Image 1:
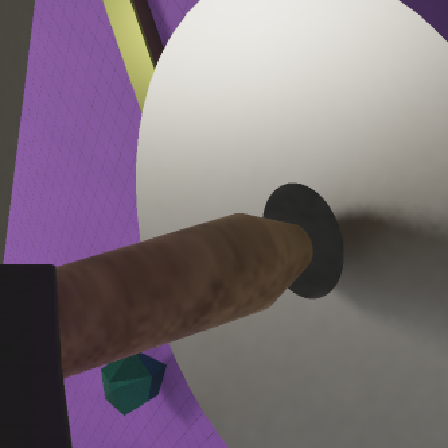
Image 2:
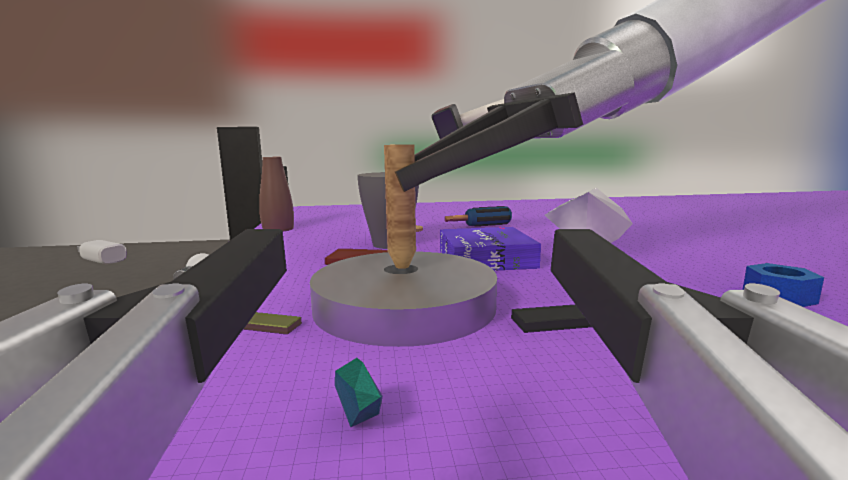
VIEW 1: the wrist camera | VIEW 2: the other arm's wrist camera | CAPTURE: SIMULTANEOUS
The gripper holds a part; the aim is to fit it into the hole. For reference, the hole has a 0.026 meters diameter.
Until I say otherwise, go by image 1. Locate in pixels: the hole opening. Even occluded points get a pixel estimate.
(300,241)
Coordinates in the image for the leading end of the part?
(296,246)
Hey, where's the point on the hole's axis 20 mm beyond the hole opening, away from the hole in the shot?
(222,267)
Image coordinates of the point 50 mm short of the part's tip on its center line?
(90,312)
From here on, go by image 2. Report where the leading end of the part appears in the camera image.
(402,266)
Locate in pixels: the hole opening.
(401,269)
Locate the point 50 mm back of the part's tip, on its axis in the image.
(400,200)
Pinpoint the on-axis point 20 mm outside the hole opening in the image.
(400,243)
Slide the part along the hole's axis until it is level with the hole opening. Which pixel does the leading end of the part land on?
(402,268)
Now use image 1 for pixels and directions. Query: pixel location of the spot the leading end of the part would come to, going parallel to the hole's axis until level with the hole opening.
(303,244)
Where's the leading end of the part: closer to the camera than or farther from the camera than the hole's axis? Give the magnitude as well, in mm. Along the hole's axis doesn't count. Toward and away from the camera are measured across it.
closer, 0.7 mm
